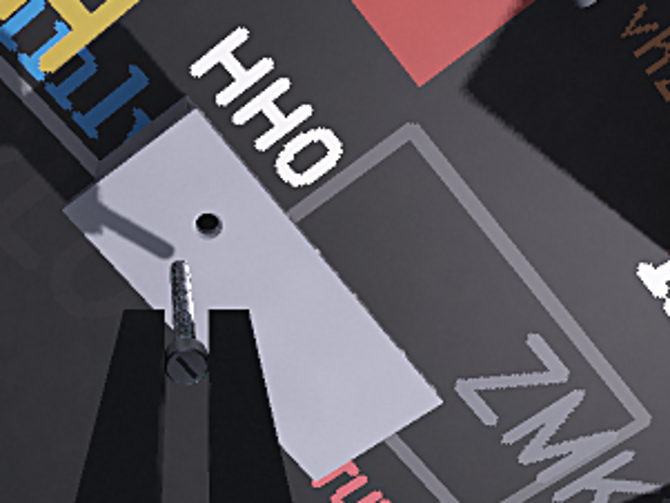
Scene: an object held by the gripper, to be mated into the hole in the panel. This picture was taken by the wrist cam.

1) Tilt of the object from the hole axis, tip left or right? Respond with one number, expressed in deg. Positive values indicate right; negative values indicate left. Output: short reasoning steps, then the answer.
Tip at (179, 268)
20 mm back along its center line: (184, 336)
If it were straight, that would be at (177, 336)
The difference has a component of 7.1 px right
At about 7.41 px/mm, that's 7.1 / 7.41 = 1.0 mm
Its back end leans asin(1.0 / 20) = 3° that way, so its tip points left
So: -3
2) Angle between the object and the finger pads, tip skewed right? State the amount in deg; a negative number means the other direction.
-3
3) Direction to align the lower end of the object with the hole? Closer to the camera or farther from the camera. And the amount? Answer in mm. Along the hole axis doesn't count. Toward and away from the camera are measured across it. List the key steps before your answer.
Tip at (179, 268), hole at (207, 225)
Gap along the axis ≈ 3.1 mm
Pushed straight in, it lands at (179, 258)
Its miss has a component of 33.4 px farther from the camera
Scale that way ≈ 5.86 px/mm
Offset = 33.4 / 5.86 = 5.7 mm
So: Closer, 5.7 mm
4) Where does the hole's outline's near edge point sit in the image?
(207, 214)
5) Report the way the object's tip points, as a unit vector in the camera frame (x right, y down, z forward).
[-0.05, -0.41, 0.91]
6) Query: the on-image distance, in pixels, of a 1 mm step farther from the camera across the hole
5.9
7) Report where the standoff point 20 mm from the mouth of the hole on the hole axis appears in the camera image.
(208, 288)
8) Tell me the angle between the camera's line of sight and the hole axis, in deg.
25°
